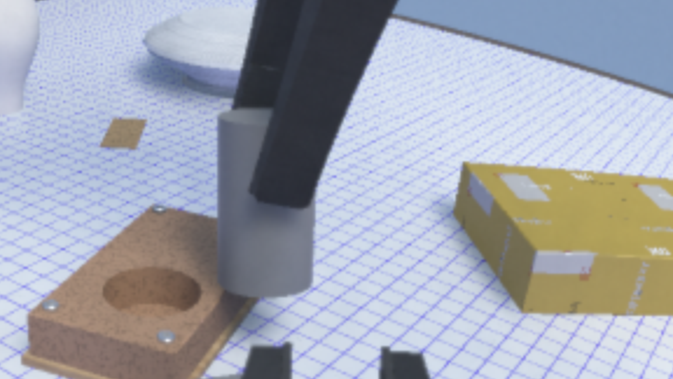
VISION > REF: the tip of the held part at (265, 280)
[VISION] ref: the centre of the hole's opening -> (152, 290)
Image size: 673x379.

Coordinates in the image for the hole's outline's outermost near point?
(147, 316)
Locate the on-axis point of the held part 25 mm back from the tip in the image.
(266, 206)
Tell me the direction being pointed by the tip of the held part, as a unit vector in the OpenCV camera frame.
[-0.01, 0.90, 0.43]
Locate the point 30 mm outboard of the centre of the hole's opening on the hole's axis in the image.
(154, 206)
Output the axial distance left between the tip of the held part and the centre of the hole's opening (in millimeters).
4.8
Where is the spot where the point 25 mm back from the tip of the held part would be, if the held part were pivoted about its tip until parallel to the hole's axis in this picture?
(271, 210)
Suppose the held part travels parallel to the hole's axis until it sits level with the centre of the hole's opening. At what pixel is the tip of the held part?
(263, 293)
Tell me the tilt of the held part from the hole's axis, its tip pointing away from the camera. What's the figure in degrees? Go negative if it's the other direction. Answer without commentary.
-9
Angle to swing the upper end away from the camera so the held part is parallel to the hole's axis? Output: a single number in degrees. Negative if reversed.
-9
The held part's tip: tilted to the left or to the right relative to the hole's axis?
Right
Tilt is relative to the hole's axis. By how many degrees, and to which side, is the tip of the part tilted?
3° to the right
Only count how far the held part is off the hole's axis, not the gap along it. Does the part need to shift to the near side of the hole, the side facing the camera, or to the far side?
near
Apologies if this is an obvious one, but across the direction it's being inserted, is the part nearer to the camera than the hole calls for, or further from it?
further
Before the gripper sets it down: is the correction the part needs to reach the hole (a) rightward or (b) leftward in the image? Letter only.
b
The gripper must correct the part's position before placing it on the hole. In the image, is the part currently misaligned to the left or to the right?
To the right
